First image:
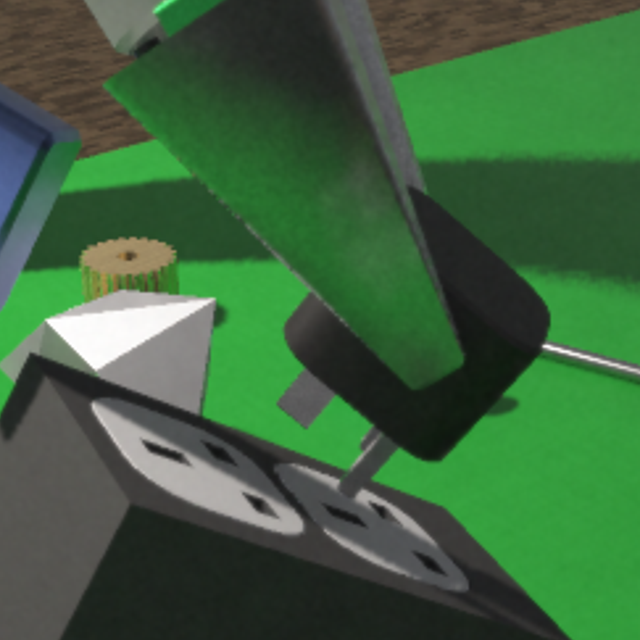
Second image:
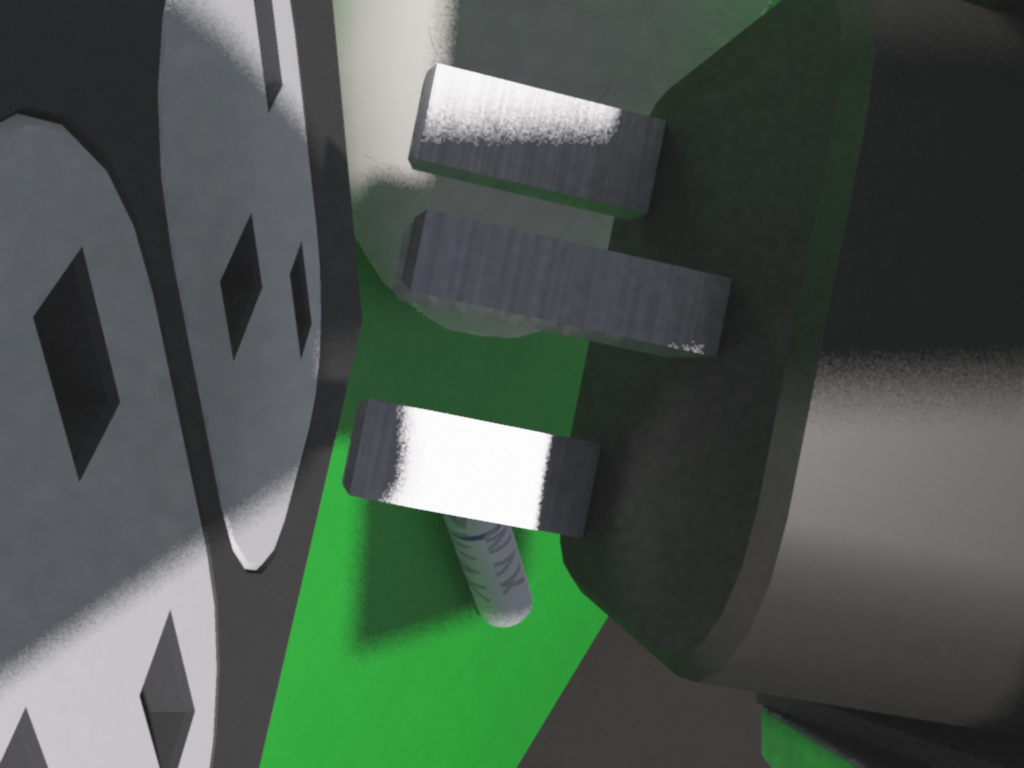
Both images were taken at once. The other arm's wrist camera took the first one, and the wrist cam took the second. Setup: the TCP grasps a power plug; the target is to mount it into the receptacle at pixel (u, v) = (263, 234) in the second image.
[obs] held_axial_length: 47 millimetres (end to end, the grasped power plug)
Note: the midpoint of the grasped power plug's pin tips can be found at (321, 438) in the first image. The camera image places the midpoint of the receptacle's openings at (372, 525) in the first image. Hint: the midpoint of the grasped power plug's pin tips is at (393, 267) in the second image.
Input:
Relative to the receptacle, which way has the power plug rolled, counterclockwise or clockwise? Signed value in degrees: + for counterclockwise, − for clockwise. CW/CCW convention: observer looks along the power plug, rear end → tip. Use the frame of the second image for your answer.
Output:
-34

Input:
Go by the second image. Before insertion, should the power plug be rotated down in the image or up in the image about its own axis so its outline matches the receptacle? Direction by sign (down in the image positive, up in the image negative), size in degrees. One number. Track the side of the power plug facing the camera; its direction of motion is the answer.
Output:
34

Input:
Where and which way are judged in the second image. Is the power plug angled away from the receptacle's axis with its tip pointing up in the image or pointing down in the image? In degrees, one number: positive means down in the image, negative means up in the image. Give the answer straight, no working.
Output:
-13

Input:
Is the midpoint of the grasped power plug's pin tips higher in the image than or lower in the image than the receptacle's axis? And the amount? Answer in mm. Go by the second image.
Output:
lower, 2.1 mm

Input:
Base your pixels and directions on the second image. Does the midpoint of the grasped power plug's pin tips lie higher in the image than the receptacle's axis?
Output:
no

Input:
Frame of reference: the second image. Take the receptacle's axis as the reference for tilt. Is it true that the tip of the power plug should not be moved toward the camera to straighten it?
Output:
Yes

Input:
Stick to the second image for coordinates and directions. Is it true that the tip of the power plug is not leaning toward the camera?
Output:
No

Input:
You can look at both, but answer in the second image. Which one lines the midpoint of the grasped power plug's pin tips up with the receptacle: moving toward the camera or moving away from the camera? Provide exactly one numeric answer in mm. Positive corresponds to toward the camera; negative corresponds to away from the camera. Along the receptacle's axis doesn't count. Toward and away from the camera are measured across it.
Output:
-18.6

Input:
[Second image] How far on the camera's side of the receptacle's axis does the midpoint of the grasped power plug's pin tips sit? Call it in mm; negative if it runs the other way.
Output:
18.6
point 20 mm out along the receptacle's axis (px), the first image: (420, 443)
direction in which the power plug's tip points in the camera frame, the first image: [-0.62, 0.62, 0.48]
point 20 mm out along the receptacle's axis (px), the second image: (535, 234)
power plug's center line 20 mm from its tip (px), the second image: (718, 338)
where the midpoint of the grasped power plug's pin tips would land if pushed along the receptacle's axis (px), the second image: (191, 267)
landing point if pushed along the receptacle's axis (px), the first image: (294, 486)
